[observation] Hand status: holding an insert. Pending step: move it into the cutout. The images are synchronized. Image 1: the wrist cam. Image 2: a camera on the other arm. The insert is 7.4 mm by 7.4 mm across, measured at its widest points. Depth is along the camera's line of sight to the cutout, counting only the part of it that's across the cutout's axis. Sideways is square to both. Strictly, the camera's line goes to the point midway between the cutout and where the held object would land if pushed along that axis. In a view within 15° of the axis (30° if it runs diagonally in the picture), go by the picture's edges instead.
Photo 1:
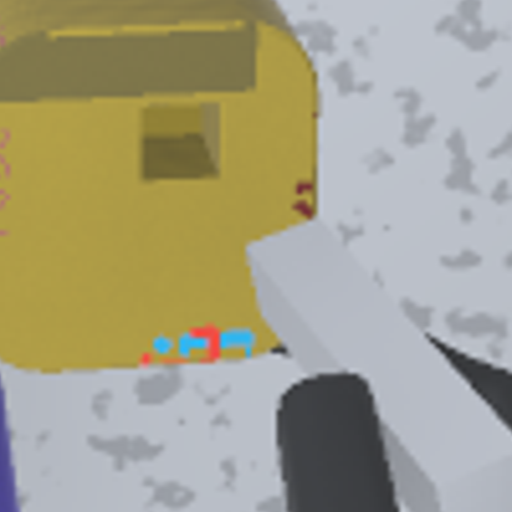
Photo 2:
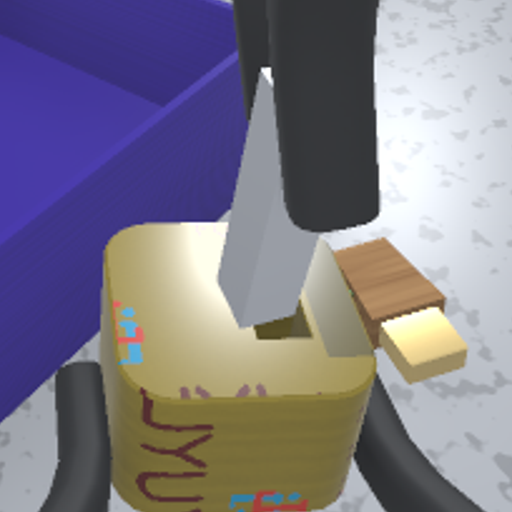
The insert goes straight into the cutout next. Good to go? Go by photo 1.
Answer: Not yet. Tilt the insert's back end 9.5 degrees left and 4.2 degrees to the near side, pivoting on its tip. Twist it 13.7 degrees clockwise, as seen from its back end. Shift the insert 5.1 mm left and 9.3 mm to the near side. Then guide it straight in.
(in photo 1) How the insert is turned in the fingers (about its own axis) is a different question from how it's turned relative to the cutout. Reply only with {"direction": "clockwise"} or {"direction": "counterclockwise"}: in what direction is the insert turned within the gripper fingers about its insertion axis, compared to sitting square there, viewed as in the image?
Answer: {"direction": "counterclockwise"}
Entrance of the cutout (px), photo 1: (181, 143)
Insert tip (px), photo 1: (289, 265)
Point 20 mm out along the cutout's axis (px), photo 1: (217, 240)
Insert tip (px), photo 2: (254, 297)
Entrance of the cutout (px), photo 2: (278, 316)
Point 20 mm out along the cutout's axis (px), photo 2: (298, 210)
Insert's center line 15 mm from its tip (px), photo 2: (273, 225)
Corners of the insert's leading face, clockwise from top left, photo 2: (216, 280), (268, 267), (294, 314), (240, 329)
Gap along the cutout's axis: 12.7 mm
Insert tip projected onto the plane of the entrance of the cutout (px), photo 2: (243, 364)
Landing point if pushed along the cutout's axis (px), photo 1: (261, 203)
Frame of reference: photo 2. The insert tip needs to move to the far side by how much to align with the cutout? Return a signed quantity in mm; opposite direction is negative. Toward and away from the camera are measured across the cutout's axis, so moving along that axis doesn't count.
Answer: 10.0
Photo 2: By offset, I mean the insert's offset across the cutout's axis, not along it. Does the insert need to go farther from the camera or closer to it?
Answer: Farther from the camera, by 10.0 mm.
